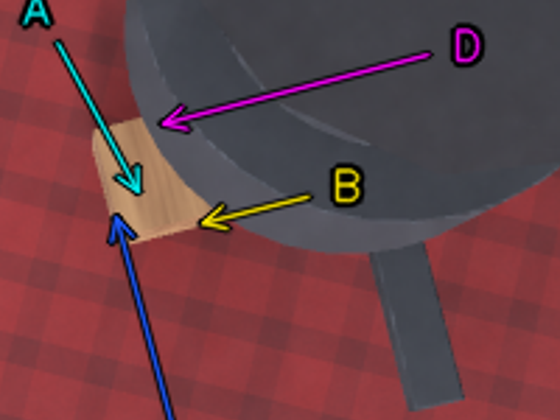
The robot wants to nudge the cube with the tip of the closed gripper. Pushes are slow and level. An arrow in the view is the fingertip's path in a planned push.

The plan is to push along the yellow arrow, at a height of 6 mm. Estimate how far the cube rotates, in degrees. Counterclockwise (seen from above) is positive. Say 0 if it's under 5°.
-21
